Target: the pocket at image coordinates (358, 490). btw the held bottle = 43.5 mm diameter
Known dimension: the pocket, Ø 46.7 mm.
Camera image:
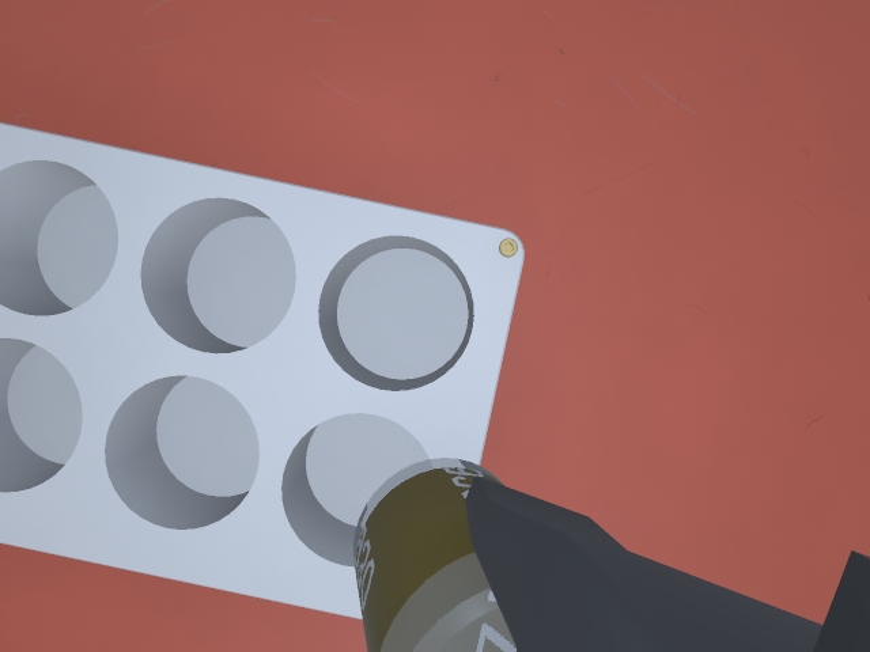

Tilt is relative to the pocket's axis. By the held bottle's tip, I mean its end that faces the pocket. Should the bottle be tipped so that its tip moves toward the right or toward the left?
Its tip should move toward the right.

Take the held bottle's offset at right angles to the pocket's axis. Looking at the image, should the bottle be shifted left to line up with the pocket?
Yes

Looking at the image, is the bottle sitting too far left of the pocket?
No
